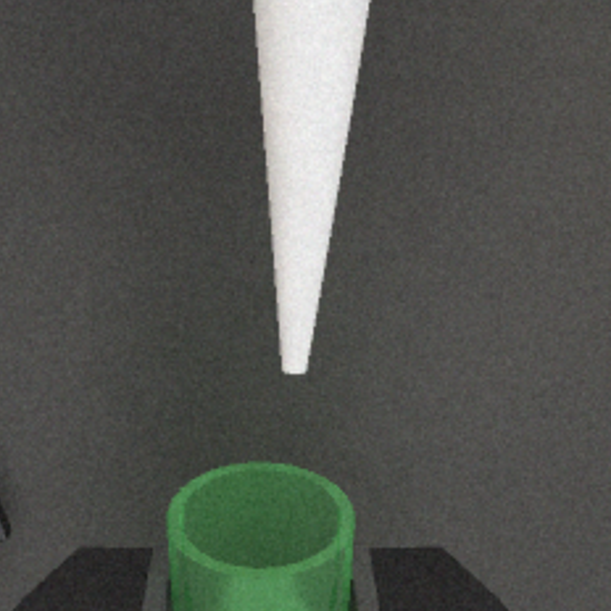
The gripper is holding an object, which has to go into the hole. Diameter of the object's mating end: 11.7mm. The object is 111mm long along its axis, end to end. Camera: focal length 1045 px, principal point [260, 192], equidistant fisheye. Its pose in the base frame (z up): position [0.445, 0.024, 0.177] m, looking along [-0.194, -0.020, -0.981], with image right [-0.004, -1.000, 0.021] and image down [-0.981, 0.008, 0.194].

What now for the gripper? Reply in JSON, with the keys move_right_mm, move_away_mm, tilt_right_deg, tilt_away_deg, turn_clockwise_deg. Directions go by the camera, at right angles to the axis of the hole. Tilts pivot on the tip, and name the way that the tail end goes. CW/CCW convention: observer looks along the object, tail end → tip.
{"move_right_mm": -3.2, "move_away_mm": -1.9, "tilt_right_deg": -2, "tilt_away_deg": -12, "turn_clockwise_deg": 0}

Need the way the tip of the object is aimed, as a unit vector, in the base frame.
[-1.00, 0.05, 0.04]

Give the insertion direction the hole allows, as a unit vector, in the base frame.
[-0.99, 0.00, -0.17]

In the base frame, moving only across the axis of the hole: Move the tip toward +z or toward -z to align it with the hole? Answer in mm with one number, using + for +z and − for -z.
+2

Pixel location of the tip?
[294, 369]

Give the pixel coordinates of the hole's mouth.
[260, 516]

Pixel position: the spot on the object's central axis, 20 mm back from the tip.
[304, 166]

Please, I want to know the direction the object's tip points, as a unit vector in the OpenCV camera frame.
[-0.04, 0.99, 0.15]

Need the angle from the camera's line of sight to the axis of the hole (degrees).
51

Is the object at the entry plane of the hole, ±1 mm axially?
no

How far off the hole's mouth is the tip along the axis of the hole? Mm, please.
17 mm

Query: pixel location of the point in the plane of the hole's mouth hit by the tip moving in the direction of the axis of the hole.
[291, 505]
